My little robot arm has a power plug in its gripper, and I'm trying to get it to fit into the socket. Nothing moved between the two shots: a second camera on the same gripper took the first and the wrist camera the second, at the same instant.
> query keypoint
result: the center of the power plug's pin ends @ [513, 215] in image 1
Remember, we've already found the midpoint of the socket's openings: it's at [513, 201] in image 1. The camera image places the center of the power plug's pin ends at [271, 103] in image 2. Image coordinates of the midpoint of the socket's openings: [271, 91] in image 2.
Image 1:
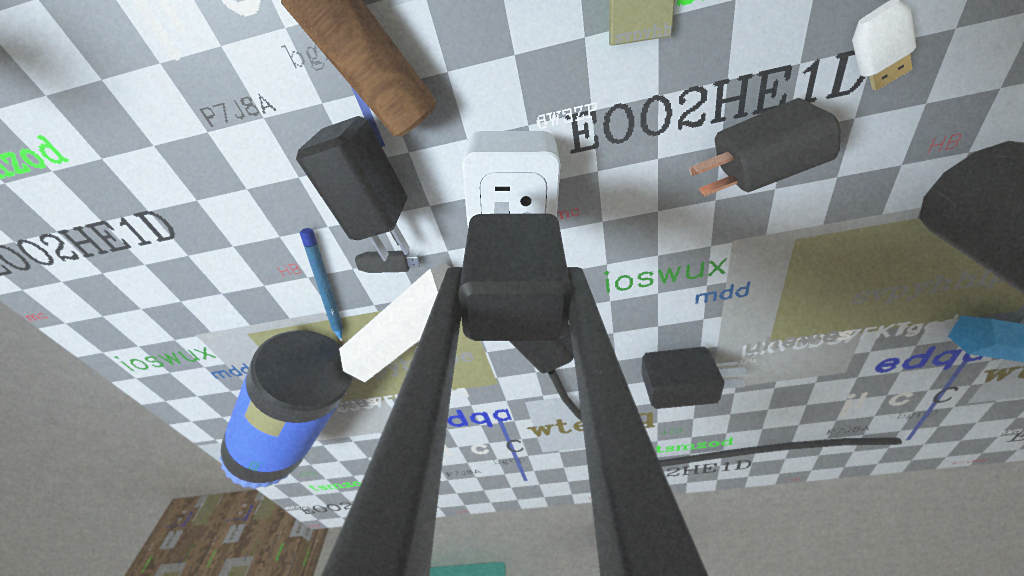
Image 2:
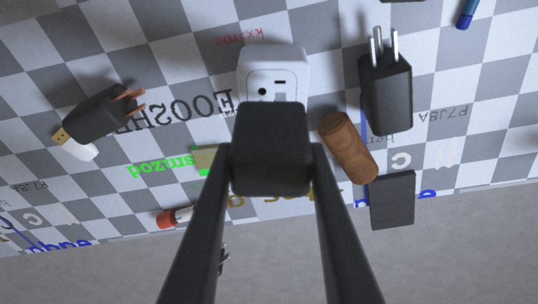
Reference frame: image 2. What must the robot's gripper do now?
It's lined up and straight, so push it straight in.
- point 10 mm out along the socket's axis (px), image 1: [513, 211]
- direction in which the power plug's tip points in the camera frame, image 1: [-0.01, -0.63, 0.78]
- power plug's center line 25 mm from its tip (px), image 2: [271, 126]
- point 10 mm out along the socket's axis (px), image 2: [271, 99]
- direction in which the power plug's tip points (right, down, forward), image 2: [0.01, -0.63, 0.78]
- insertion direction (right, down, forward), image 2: [0.00, -0.63, 0.78]
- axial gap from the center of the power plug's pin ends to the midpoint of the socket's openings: 0.0142 m
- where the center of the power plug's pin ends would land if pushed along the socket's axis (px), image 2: [271, 91]
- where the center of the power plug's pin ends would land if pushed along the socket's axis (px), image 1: [513, 200]
